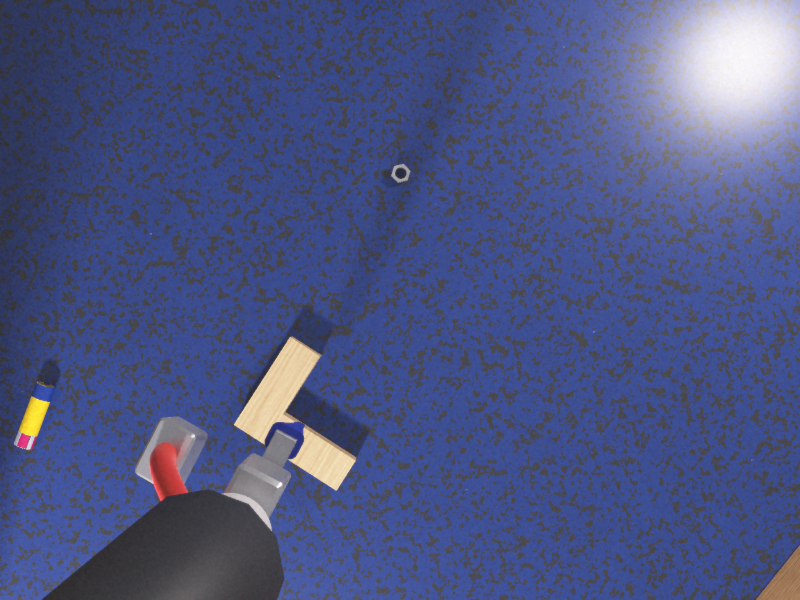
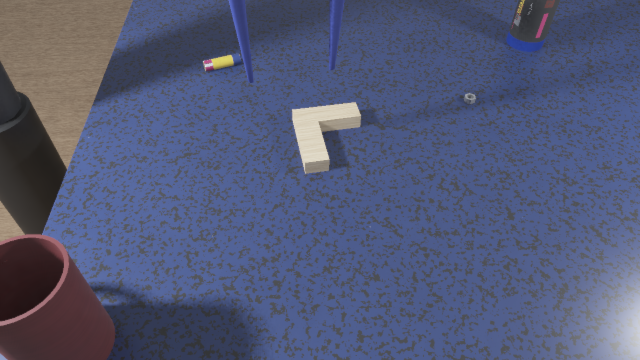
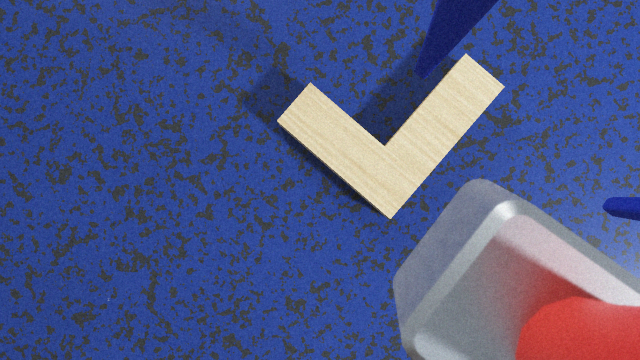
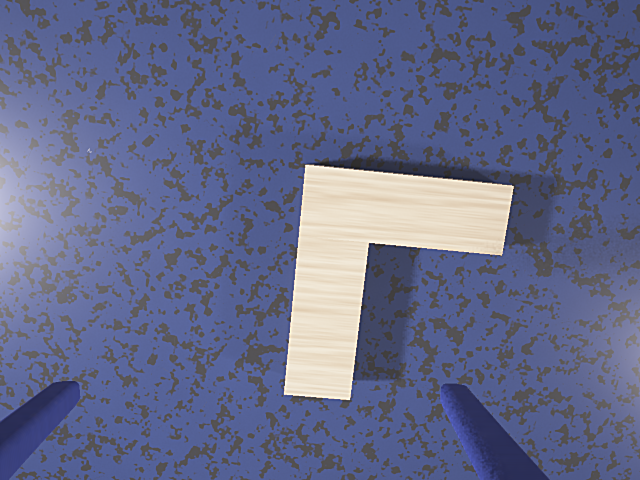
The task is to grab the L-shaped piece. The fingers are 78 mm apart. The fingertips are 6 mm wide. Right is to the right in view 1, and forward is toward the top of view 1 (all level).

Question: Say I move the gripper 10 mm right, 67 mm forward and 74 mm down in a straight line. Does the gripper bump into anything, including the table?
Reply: No.
